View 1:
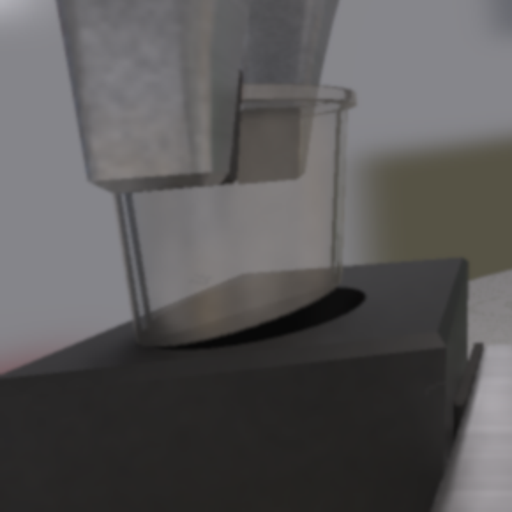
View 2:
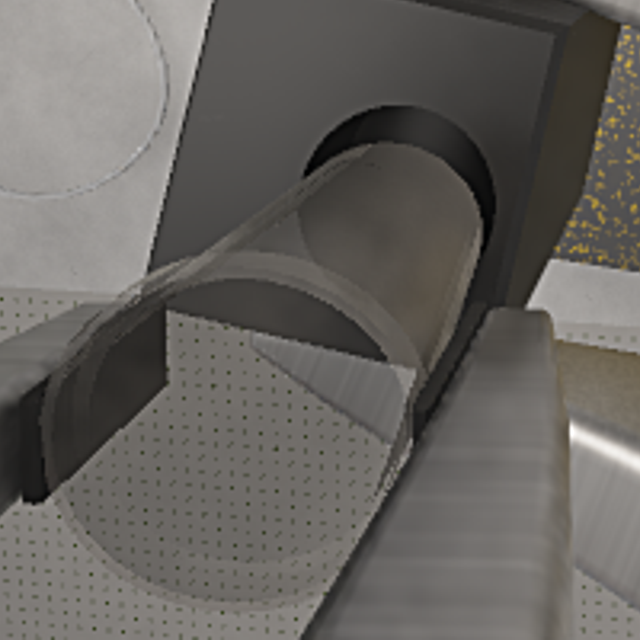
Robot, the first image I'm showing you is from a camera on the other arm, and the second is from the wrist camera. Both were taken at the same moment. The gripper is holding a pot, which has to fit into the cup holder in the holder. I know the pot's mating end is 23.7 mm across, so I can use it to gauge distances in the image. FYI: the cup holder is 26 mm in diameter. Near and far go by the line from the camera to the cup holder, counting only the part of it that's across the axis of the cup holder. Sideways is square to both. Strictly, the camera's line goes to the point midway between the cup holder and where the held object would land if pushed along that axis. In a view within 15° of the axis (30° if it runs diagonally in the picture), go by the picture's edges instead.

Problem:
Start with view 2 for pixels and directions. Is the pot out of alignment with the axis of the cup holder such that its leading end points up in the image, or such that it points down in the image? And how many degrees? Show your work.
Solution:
Leading end at (388, 231)
30 mm back along its center line: (240, 436)
If it were straight, that would be at (221, 394)
The difference has a component of 43.0 px down in the image
At about 11.57 px/mm, that's 43.0 / 11.57 = 3.7 mm
Its tail end leans asin(3.7 / 30) = 7° that way, so its leading end points up in the image
Final answer: up, 7 deg
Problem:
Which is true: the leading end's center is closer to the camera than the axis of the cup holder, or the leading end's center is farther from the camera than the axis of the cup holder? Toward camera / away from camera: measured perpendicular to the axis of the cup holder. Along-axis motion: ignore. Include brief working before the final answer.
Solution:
View 2: leading end at (388, 231), cup holder at (396, 205)
View 1: leading end at (251, 302), cup holder at (271, 311)
Let g be the gap along the axis, d the offset away from view 2's camera, and s the offset downward in view 2
s ≈ 1.7 mm
In view 2 it looks 2.5 mm out along the axis: 0.54 g + 0.84 d - 0.01 s = 2.5
In view 1 it looks 1.8 mm out along the axis: 0.97 g + 0.21 d - 0.13 s = 1.8
Solving: g = 1.7 mm, d = 1.9 mm
Final answer: farther
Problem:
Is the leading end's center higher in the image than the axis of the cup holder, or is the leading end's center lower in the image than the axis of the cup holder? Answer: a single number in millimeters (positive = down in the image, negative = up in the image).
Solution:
1.7
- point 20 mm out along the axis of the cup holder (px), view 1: (284, 177)
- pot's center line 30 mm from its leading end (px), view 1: (242, 105)
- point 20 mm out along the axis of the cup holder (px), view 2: (305, 289)
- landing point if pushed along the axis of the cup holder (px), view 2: (394, 225)
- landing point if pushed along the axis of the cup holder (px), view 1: (250, 314)
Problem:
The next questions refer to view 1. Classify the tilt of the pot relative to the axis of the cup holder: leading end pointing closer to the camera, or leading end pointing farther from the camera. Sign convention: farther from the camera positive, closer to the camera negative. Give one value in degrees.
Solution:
1
